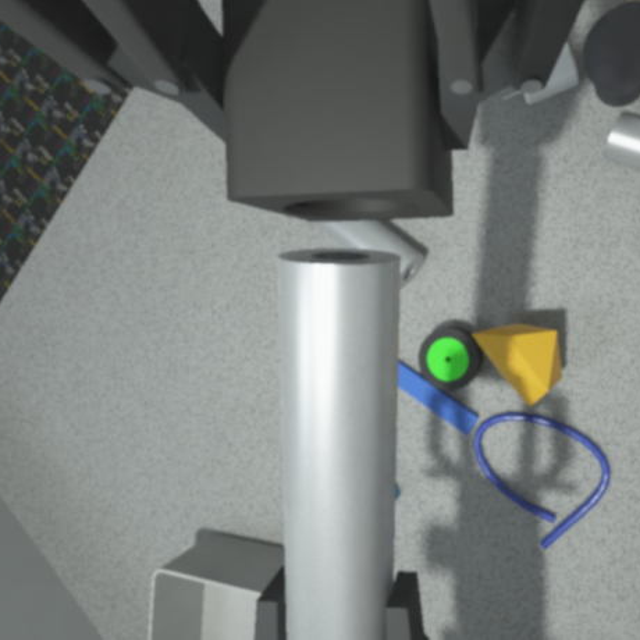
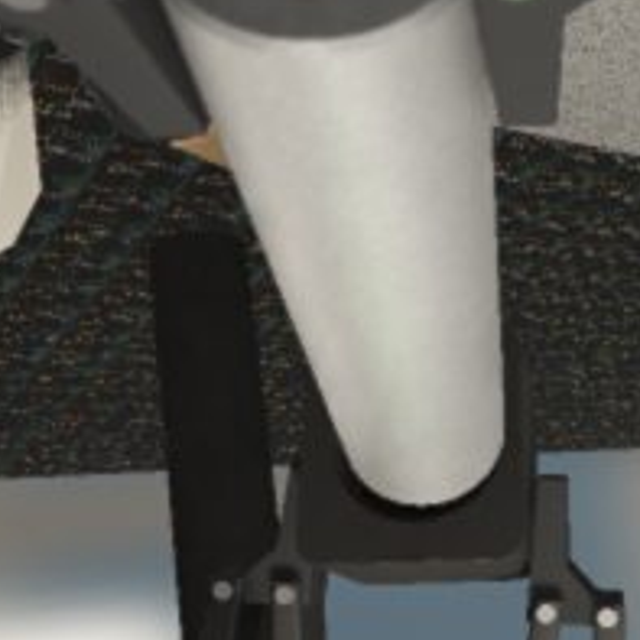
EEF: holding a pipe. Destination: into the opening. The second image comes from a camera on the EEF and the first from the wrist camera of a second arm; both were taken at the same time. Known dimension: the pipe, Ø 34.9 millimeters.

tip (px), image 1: (341, 255)
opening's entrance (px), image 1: (355, 210)
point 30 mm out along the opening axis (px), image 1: (358, 311)
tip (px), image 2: (424, 429)
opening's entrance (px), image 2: (417, 435)
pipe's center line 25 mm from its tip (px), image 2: (414, 380)
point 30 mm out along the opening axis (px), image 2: (390, 402)
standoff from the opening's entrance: 13 mm
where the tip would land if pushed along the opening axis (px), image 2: (434, 442)
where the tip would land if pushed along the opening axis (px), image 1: (340, 209)
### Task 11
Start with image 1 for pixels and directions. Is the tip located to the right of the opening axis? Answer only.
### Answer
no
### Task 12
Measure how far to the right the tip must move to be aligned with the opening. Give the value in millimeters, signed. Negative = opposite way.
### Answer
4
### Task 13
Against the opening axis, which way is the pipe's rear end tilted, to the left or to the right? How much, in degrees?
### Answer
2° left
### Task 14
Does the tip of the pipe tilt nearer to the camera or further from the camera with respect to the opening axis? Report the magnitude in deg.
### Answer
11° nearer
